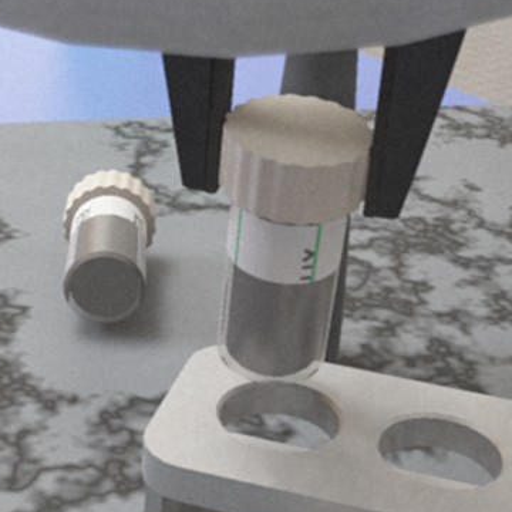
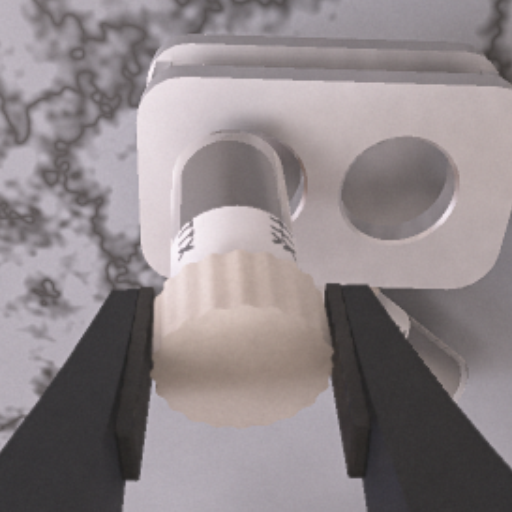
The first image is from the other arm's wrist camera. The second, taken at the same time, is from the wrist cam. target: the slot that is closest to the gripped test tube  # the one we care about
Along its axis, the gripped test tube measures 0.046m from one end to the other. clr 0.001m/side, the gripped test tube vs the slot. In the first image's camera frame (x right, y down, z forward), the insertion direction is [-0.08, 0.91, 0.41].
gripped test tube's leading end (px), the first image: (270, 353)
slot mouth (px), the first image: (280, 414)
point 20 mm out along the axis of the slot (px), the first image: (290, 314)
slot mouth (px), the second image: (247, 188)
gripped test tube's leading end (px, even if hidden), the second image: (227, 176)
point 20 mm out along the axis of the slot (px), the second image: (250, 242)
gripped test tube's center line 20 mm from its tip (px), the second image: (233, 248)
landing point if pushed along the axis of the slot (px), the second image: (227, 157)
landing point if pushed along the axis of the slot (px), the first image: (266, 392)
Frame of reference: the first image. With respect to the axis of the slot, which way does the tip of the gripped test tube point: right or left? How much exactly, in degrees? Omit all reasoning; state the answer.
1° left
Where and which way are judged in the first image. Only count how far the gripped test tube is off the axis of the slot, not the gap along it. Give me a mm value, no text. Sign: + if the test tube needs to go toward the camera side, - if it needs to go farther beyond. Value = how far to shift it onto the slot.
6.8
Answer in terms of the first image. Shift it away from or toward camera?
Toward
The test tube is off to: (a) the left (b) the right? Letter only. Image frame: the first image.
a
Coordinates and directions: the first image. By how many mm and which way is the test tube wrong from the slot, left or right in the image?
2.8 mm left
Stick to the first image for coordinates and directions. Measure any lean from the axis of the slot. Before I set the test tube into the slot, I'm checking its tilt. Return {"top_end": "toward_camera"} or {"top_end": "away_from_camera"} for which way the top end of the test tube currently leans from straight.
{"top_end": "toward_camera"}
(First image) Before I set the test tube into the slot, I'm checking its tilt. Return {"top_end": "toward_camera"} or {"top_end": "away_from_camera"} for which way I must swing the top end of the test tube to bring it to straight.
{"top_end": "away_from_camera"}
